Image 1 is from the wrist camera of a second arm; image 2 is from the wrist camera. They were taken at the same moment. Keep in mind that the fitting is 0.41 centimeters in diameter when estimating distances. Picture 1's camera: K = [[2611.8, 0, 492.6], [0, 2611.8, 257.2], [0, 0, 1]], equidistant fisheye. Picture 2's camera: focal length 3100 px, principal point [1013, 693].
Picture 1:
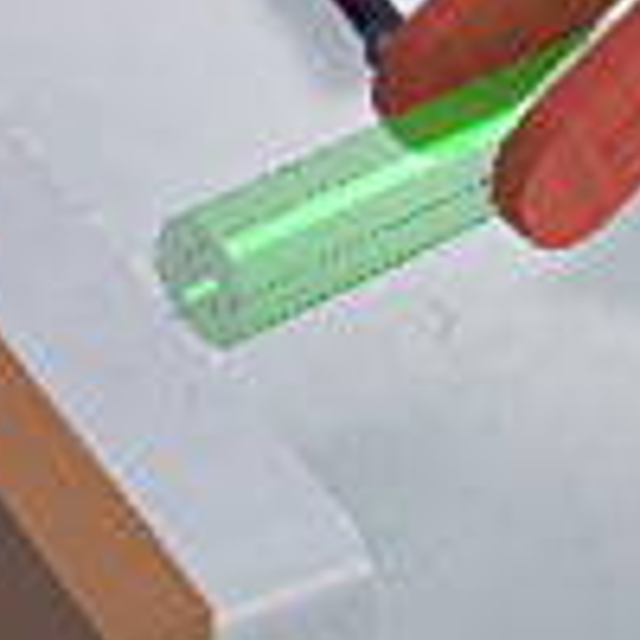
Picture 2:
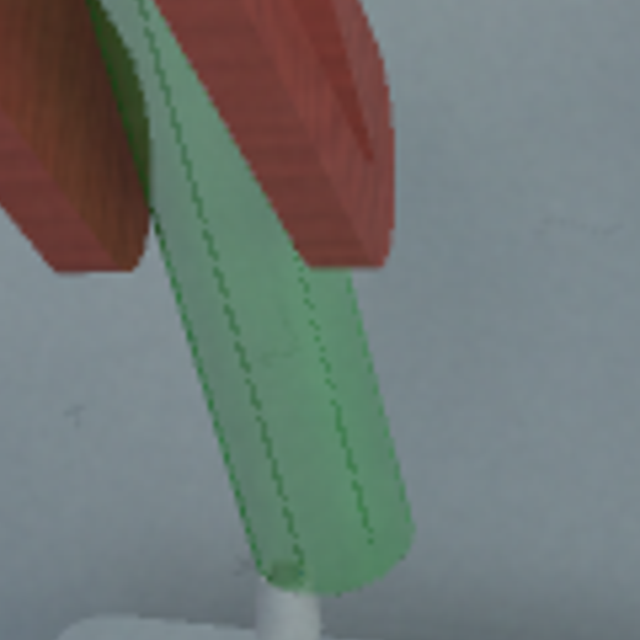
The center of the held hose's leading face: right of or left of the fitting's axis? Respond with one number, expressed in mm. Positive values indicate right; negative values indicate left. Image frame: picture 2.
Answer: 3.0
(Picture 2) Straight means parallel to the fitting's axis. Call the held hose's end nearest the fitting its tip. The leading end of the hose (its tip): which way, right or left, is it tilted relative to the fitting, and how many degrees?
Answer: Right, 11°
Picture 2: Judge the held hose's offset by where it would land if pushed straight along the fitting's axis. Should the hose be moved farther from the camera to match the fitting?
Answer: Yes
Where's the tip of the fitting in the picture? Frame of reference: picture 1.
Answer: [140, 271]
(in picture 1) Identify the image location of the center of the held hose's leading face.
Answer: [198, 283]
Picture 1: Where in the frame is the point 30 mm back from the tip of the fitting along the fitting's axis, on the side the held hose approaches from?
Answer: [501, 166]
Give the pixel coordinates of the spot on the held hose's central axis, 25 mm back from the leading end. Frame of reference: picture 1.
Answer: [461, 159]
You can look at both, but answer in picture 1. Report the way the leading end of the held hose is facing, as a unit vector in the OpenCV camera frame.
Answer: [-0.71, 0.36, -0.60]
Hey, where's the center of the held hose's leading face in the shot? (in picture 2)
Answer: [335, 545]
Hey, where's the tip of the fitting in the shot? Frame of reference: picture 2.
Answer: [285, 573]
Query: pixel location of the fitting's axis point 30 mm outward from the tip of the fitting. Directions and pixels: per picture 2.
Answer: [269, 166]
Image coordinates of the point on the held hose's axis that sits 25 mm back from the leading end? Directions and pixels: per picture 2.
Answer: [241, 206]
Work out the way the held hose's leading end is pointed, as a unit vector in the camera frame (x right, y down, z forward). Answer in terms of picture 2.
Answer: [0.06, 0.72, 0.69]
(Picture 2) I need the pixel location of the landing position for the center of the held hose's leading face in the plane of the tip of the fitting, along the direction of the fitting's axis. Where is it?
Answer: [336, 580]
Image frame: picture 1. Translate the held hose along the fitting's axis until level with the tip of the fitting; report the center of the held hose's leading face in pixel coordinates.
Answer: [161, 294]
